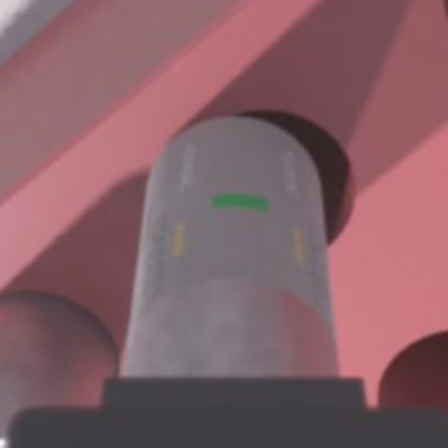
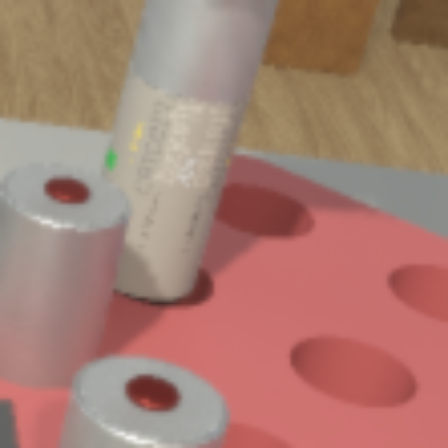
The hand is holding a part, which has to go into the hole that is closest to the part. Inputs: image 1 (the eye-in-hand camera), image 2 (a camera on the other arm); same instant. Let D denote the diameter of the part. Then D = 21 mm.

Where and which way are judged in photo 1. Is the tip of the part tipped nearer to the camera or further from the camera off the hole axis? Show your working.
If it were straight, the part would be seen about 30° from end-on
It's seen about 27° from end-on
Its back end leans 30 - 27 = 3° nearer to the camera, so its tip points further from the camera
Final answer: Further
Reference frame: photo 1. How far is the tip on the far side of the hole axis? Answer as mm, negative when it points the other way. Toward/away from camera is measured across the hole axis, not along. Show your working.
Photo 1: tip at (233, 196), hole at (266, 192)
Photo 2: tip at (135, 272), hole at (154, 275)
Let g be the gap along the axis, d the offset away from photo 1's camera, and s the offset to the right in photo 1
s ≈ -3.8 mm
In photo 1 it looks 0.7 mm out along the axis: 0.49 g + 0.87 d + 0.02 s = 0.7
In photo 2 it looks -0.2 mm out along the axis: 0.88 g - 0.44 d + 0.16 s = -0.2
Solving: g = 0.7 mm, d = 0.5 mm
Final answer: 0.5
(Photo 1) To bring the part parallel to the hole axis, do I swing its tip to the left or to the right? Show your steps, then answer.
Tip at (233, 196)
30 mm back along its center line: (232, 330)
If it were straight, that would be at (218, 340)
The difference has a component of 13.5 px to the right
At about 9.71 px/mm, that's 13.5 / 9.71 = 1.4 mm
Its back end leans asin(1.4 / 30) = 3° that way, so its tip points to the left
Final answer: Right
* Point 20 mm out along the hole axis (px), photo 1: (259, 282)
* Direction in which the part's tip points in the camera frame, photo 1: [0.00, -0.56, 0.83]
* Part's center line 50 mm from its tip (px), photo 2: (210, 6)
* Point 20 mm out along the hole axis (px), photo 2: (179, 176)
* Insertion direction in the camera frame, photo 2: [-0.13, 0.84, 0.53]
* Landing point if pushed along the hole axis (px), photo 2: (135, 275)
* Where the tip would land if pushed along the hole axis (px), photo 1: (234, 192)
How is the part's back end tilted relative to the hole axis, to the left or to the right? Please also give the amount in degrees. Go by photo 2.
Right, 2°
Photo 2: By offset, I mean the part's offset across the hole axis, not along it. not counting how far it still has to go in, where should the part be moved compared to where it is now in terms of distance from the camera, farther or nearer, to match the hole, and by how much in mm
farther, 1.8 mm
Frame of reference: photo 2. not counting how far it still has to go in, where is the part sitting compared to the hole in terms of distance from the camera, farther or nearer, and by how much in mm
nearer, 1.8 mm
